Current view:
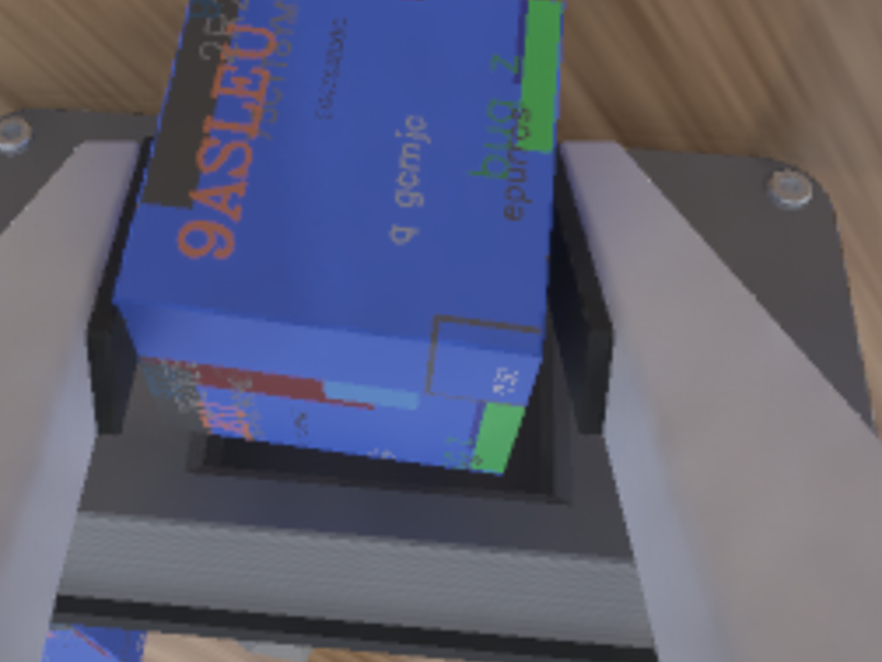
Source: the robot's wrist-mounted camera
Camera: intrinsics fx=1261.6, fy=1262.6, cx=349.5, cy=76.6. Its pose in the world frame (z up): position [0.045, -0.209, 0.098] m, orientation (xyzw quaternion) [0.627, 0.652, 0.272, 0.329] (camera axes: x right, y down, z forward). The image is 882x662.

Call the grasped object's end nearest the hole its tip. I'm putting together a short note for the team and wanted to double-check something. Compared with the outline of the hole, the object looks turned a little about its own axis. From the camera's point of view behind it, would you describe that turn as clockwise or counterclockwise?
Clockwise
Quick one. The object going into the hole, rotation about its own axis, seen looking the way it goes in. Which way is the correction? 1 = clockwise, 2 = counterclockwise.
2
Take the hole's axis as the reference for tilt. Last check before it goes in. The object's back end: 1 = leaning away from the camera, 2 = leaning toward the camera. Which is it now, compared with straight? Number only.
2
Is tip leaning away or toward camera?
away
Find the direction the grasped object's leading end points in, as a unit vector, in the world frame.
[0.99, 0.00, -0.13]
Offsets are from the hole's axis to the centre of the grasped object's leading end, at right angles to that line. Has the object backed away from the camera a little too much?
No
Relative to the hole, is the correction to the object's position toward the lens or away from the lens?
Away from the lens
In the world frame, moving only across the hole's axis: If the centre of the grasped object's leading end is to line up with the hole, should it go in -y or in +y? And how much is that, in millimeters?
3.5 mm +y
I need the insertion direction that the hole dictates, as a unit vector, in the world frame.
[1.00, 0.00, 0.00]
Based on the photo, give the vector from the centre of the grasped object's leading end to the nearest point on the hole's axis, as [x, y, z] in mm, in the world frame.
[0.0, 3.5, -3.6]
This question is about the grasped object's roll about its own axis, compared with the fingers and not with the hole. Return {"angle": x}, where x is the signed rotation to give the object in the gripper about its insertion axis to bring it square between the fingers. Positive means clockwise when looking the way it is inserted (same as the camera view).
{"angle": -8.1}
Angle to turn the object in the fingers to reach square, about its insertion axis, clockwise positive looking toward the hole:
-8.1°
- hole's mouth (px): [389, 316]
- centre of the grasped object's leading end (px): [356, 294]
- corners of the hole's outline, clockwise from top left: [250, 171], [551, 192], [557, 489], [201, 459]
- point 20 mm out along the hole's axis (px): [393, 217]
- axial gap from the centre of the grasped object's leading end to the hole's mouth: 10.5 mm
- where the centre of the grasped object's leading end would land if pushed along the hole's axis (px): [356, 342]
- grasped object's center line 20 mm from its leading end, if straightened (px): [356, 184]
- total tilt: 7.3 degrees
